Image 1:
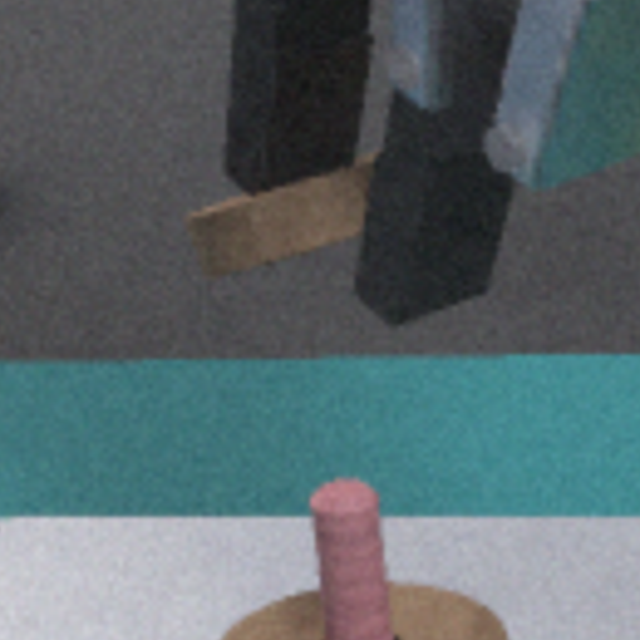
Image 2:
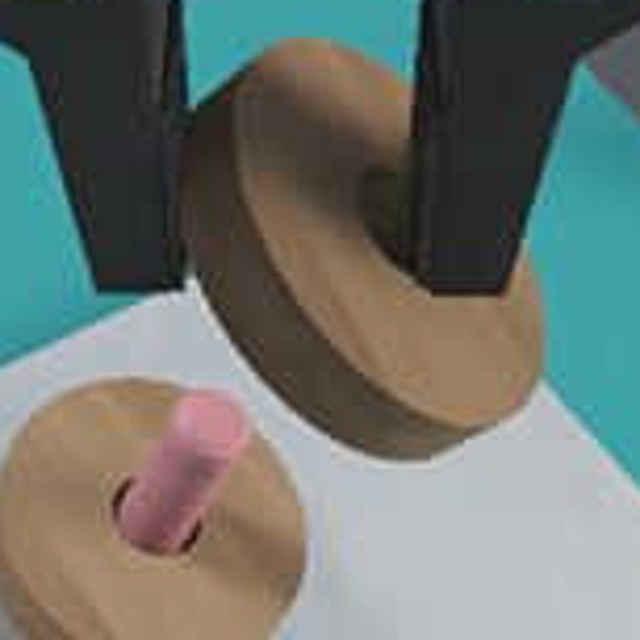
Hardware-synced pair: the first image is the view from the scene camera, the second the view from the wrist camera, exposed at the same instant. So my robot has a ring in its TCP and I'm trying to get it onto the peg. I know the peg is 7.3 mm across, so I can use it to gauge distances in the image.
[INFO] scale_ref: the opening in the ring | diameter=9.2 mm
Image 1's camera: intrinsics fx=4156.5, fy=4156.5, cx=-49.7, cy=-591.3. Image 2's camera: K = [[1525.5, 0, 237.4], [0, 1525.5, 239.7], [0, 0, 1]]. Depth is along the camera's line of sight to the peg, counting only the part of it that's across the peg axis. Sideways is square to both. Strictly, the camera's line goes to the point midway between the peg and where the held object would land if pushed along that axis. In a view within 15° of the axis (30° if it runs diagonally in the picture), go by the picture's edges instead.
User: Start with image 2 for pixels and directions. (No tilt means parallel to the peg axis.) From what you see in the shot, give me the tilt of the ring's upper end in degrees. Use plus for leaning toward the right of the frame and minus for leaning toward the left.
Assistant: 20°
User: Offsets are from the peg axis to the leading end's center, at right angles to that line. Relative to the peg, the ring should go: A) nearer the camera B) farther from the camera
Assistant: B
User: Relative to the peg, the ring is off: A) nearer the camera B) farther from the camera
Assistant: A
